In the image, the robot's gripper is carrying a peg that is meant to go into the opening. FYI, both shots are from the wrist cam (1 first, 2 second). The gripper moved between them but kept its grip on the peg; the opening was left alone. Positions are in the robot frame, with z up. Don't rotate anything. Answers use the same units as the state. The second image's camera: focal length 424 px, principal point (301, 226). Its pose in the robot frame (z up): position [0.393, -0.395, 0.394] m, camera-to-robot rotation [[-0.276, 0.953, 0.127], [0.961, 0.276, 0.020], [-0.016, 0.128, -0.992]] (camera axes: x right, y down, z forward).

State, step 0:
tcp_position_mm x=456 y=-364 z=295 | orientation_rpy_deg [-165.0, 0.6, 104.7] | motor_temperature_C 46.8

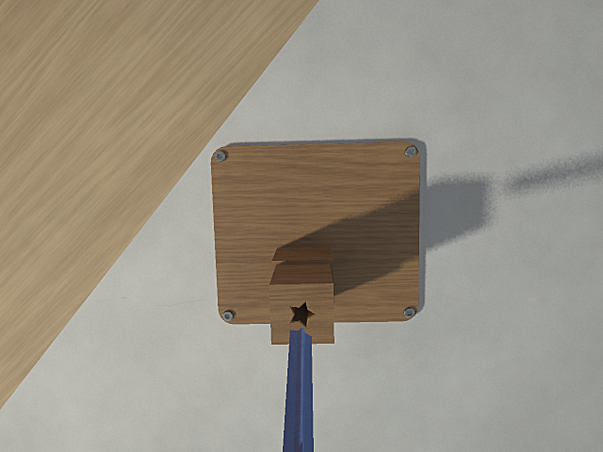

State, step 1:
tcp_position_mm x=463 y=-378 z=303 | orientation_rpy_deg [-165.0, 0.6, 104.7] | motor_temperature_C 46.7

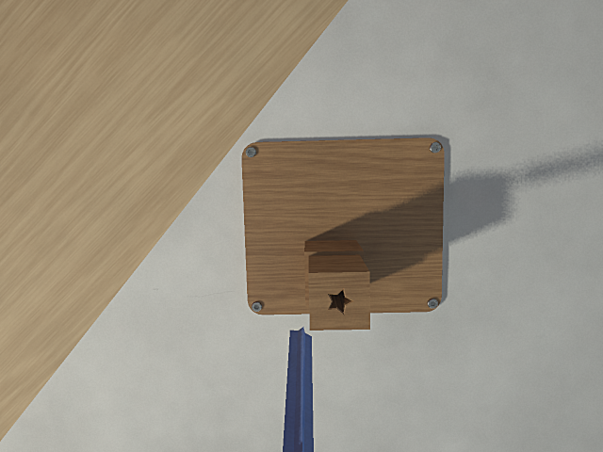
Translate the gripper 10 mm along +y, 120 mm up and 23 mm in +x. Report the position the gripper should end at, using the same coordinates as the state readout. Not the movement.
x=486 y=-368 z=423
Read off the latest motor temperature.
46.7 C
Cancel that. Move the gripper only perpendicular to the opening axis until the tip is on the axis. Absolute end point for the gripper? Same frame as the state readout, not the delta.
x=455 y=-364 z=303
